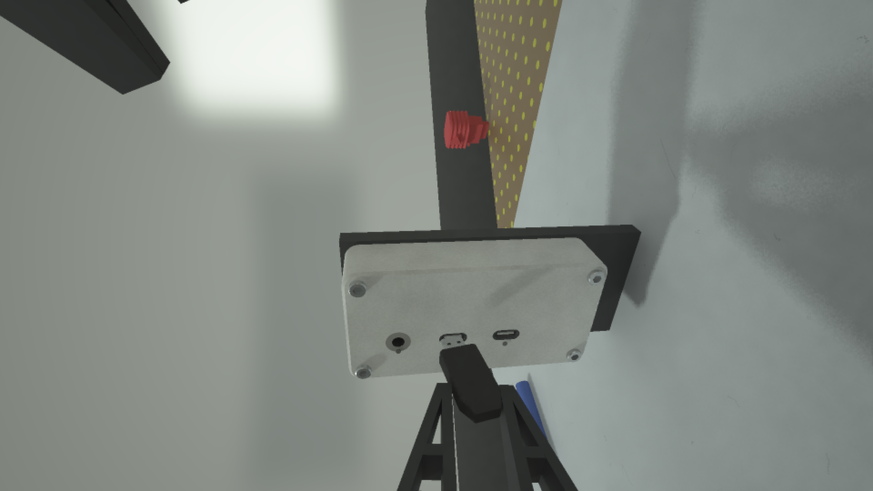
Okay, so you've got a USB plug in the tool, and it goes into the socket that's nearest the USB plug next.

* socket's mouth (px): [453, 338]
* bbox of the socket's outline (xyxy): [441, 334, 464, 342]
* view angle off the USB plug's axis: 46.5°
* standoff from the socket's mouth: 4.3 mm
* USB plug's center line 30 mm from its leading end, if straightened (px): [467, 408]

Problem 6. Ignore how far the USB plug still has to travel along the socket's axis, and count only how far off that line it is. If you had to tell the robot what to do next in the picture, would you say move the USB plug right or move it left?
I'd say move it right.

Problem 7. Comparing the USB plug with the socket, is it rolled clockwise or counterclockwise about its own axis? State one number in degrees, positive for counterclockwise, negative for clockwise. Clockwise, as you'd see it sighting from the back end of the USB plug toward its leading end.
0.0

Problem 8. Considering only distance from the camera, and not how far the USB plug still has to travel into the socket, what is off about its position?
It is too close to the camera

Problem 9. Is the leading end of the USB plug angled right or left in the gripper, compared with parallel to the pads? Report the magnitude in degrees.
left, 17.4°

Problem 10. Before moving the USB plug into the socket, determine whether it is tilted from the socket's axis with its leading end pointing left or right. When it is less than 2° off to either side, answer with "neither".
left

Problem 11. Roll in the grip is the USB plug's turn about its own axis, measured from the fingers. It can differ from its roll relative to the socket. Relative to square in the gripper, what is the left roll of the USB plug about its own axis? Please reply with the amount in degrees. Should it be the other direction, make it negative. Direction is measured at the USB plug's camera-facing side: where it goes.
+0.1

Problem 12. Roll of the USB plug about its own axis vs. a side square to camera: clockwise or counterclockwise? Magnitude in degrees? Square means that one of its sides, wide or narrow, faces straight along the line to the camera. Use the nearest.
clockwise, 22.5°
